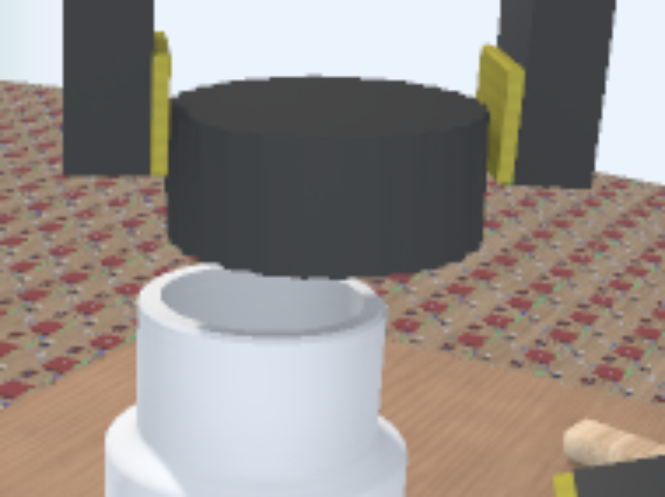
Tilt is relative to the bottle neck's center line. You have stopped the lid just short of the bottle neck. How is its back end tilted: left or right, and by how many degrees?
Left, 2.5°
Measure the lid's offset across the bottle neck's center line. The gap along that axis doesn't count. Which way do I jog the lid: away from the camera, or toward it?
away
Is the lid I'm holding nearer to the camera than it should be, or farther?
It's nearer than it should be.
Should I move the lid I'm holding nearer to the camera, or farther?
I should move it farther.
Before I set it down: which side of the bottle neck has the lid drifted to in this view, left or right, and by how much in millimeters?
Right, 8.0 millimeters
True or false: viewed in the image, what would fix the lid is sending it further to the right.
False
